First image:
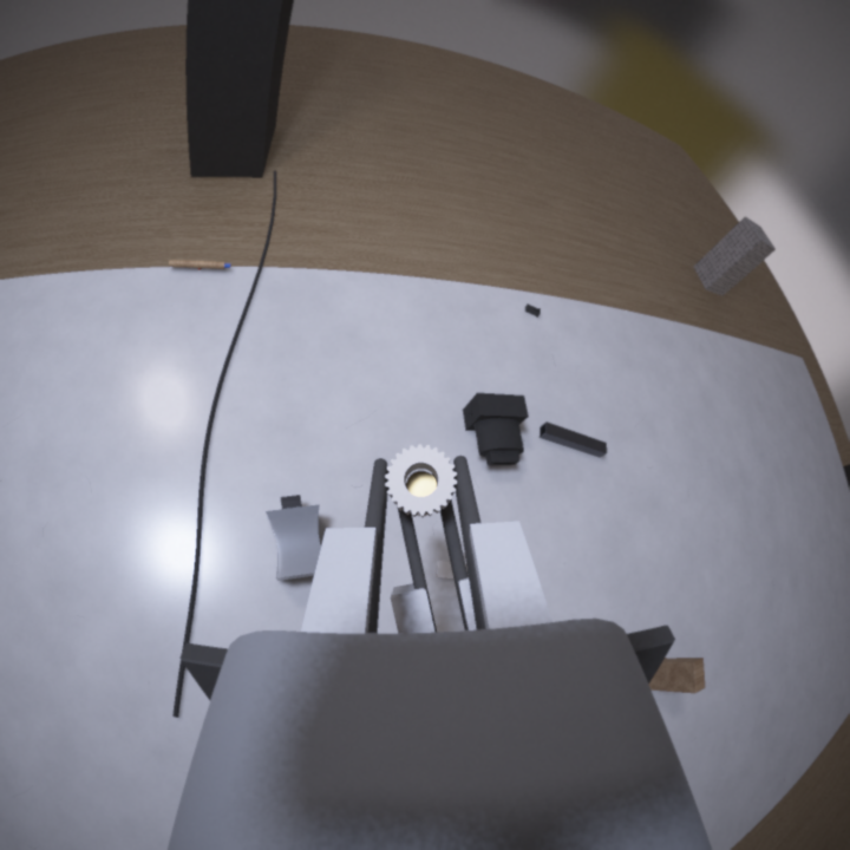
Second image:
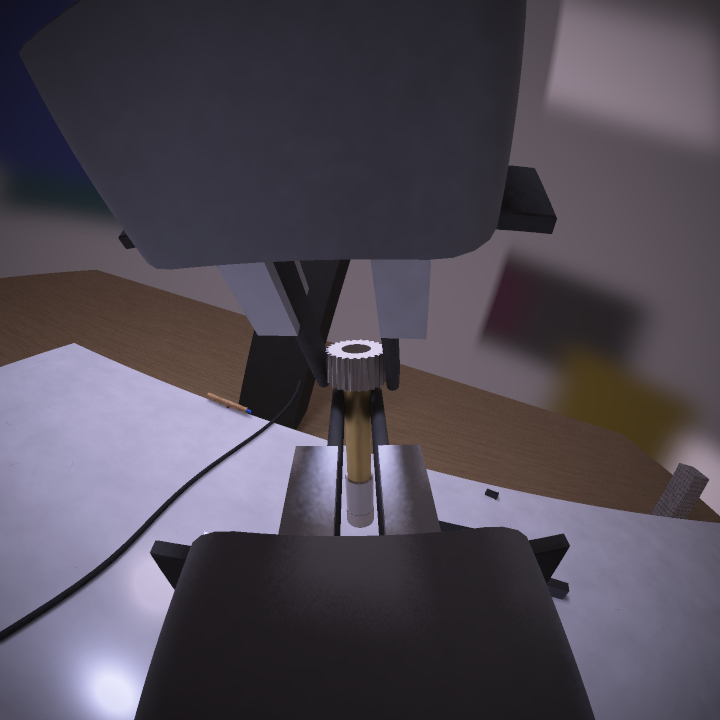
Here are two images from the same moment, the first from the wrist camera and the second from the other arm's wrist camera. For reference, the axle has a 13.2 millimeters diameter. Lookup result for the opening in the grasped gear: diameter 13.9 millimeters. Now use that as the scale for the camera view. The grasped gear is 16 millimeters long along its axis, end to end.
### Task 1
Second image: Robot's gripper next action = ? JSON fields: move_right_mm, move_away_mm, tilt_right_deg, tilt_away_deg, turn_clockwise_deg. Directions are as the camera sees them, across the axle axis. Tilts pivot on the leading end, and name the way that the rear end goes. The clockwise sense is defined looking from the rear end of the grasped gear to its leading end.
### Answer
{"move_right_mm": -0.1, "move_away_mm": 0.0, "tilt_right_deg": 0, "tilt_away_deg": 0, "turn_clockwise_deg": 0}

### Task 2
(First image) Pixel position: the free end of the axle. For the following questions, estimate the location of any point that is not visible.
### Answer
(421, 485)

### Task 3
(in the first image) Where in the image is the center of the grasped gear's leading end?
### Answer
(421, 484)

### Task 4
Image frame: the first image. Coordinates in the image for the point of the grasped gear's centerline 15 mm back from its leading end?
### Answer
(421, 479)

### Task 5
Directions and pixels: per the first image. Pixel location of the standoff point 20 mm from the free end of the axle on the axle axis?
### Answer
(420, 478)

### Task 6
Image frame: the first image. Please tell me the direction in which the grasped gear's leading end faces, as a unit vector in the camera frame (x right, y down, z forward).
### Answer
[0.00, 0.28, 0.96]

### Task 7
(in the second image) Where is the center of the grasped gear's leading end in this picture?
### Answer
(356, 379)

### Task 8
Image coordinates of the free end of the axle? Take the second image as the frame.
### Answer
(356, 381)

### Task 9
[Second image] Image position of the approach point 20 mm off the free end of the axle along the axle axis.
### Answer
(355, 342)

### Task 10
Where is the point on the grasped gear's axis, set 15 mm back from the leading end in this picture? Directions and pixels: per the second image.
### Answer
(356, 349)

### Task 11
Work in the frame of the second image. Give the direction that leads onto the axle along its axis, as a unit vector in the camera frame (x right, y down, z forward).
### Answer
[0.02, 0.94, 0.33]

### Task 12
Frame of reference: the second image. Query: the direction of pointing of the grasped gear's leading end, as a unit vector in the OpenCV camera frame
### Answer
[0.02, 0.94, 0.33]

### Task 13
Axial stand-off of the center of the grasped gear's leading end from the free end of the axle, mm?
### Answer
1 mm

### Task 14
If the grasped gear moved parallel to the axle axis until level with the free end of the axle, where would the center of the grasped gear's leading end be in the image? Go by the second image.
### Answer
(357, 381)

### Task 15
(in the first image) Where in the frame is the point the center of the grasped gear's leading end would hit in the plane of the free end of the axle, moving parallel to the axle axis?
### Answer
(421, 485)
